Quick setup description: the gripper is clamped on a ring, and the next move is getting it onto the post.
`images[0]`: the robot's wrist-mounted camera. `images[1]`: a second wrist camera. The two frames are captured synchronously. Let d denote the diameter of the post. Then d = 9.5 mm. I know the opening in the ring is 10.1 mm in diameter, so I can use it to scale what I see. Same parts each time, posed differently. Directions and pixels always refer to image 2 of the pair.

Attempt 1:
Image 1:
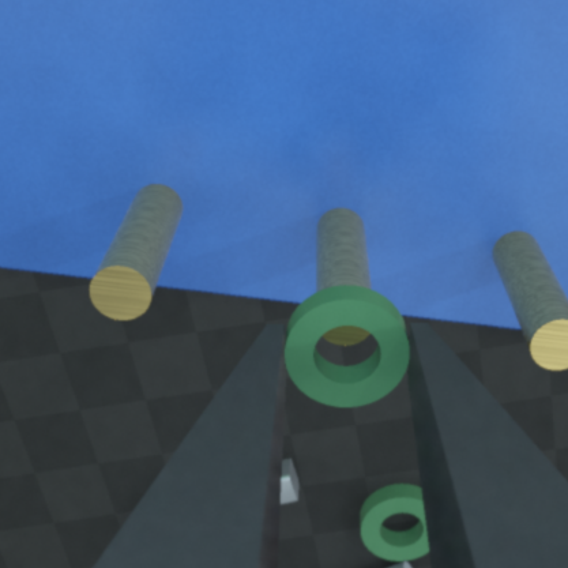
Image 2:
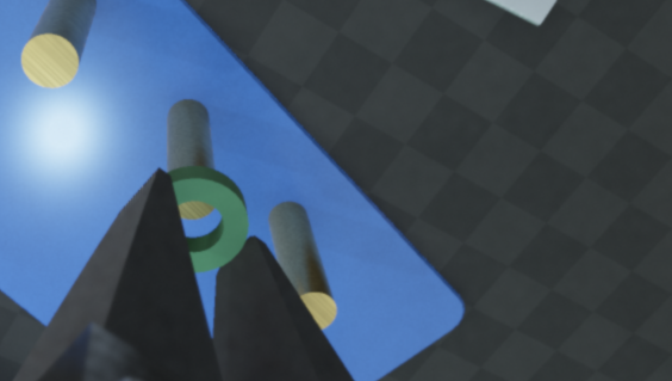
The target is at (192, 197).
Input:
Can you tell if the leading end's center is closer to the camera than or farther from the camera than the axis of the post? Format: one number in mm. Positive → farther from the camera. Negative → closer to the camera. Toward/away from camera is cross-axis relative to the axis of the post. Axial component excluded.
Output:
-0.1

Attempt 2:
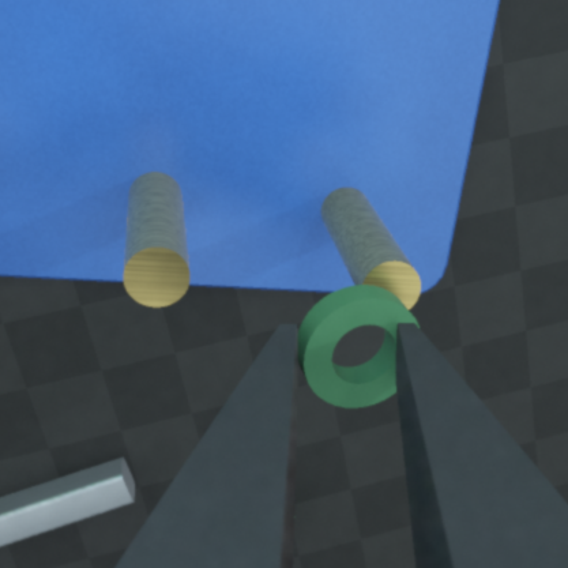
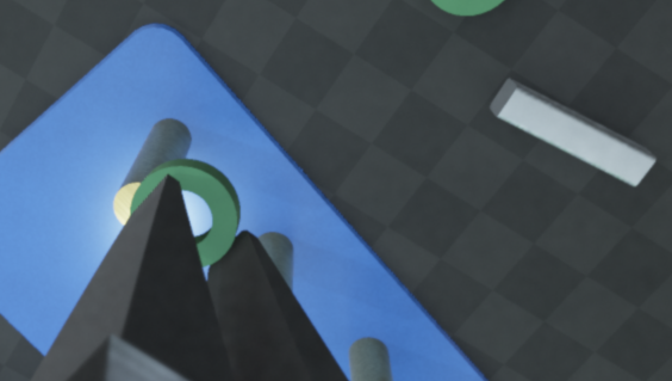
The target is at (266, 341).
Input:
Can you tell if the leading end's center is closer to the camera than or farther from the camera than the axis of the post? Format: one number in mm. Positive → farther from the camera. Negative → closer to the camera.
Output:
-25.3

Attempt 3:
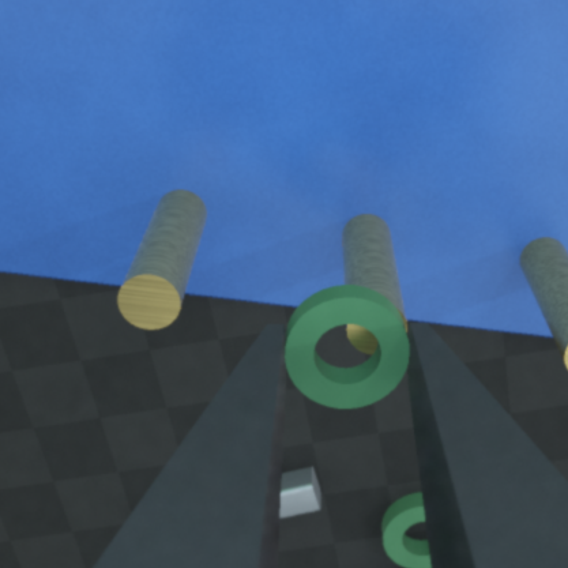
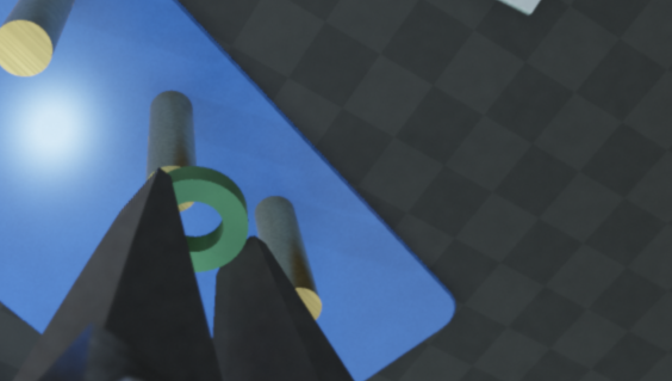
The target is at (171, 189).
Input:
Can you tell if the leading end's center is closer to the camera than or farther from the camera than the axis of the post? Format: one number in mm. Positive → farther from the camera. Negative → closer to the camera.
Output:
+3.1

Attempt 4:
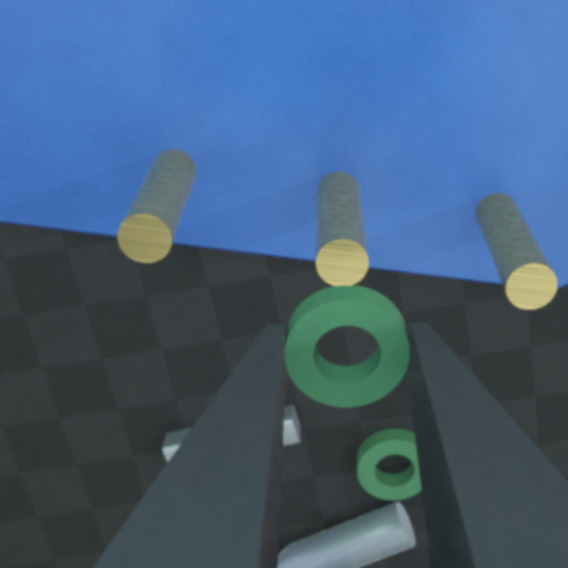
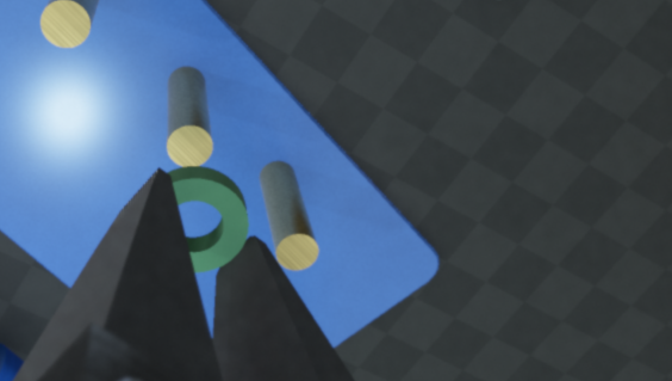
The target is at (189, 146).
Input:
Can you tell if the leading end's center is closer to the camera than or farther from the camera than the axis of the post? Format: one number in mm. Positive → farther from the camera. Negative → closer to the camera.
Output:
0.0

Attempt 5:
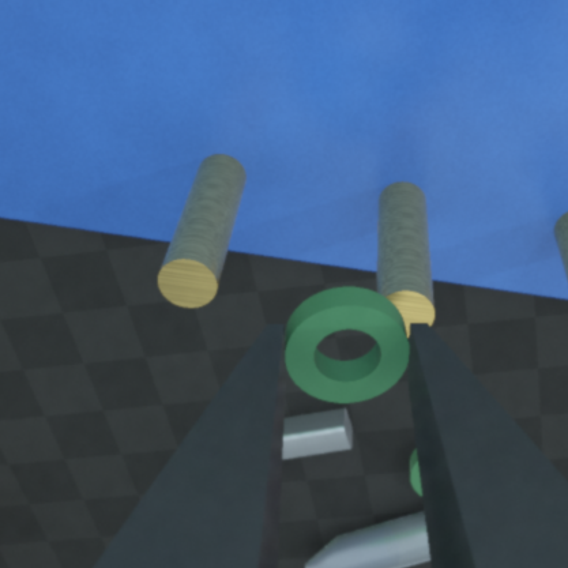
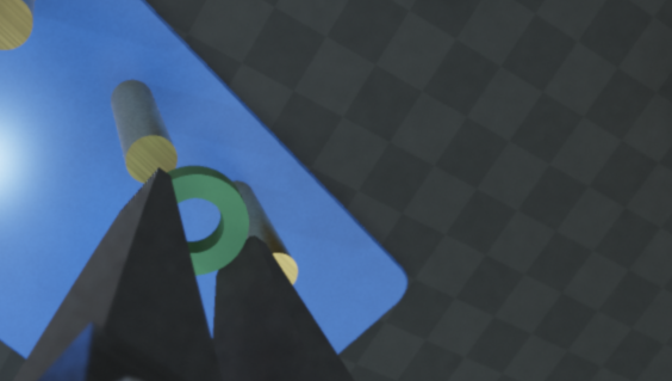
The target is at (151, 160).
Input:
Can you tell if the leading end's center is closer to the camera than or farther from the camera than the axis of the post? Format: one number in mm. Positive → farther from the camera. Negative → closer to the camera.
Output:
+9.0

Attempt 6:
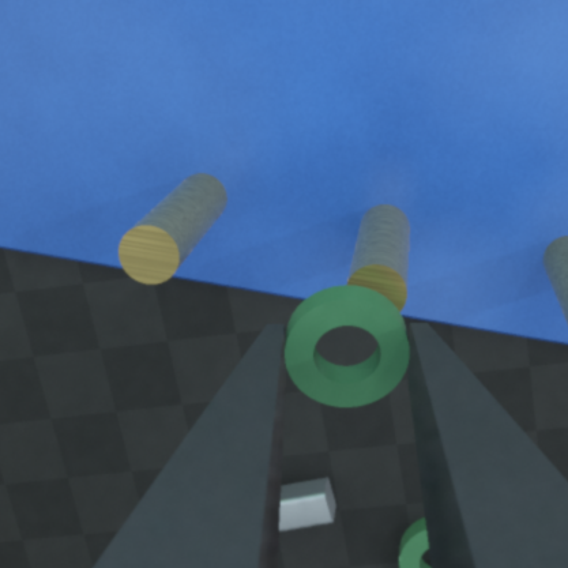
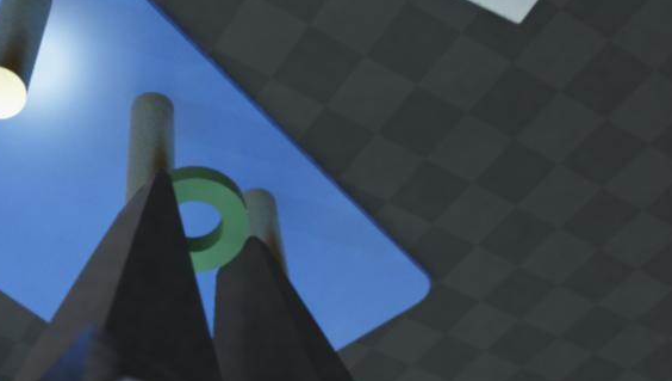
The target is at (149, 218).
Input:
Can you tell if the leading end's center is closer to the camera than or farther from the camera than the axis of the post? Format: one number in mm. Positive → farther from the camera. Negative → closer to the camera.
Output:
-2.5
